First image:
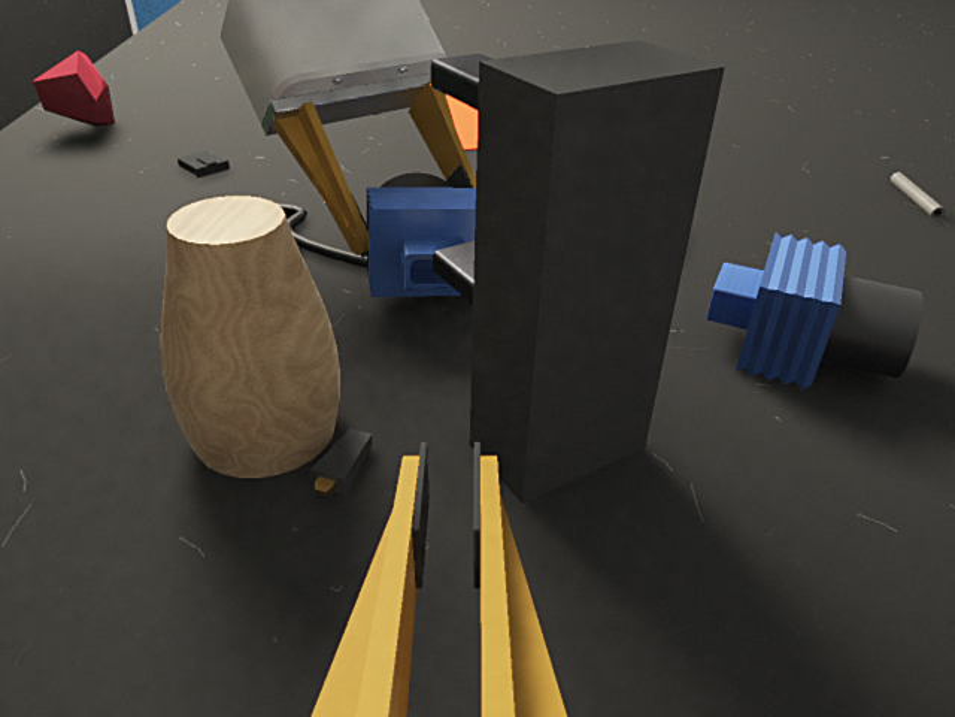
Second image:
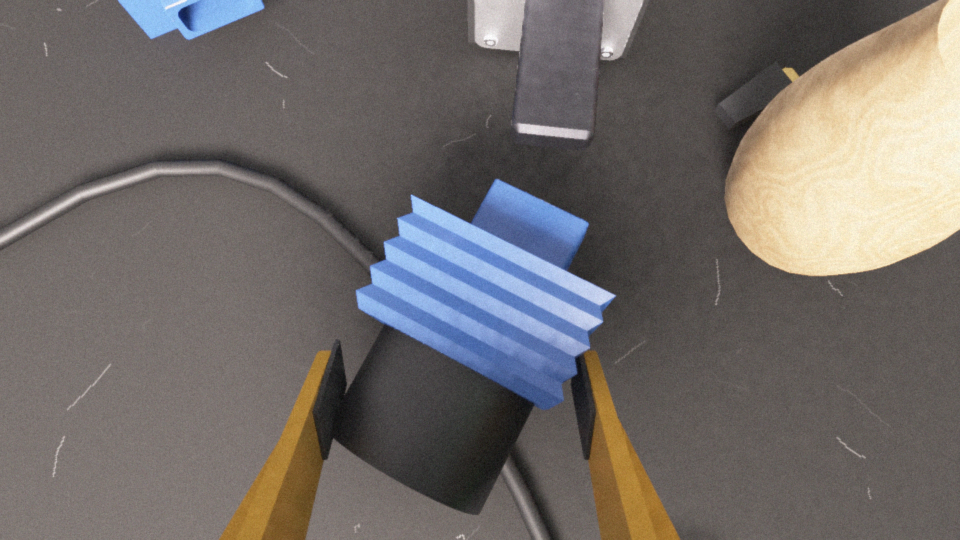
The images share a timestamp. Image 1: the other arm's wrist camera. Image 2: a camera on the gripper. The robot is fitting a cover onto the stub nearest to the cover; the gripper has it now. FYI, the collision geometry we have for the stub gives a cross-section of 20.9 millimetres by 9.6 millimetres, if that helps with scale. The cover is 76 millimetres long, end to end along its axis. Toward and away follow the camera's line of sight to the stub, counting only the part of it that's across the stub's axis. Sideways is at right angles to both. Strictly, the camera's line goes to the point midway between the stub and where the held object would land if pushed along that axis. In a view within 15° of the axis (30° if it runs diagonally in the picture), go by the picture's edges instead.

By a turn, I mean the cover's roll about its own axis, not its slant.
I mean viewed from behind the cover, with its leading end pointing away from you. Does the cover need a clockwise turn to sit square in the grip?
Yes
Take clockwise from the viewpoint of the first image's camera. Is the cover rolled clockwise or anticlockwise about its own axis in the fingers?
Clockwise
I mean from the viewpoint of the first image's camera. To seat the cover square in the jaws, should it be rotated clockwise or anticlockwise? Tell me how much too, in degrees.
Anticlockwise, 4°
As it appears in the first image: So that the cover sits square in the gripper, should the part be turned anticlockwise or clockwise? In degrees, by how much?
Anticlockwise, 4°
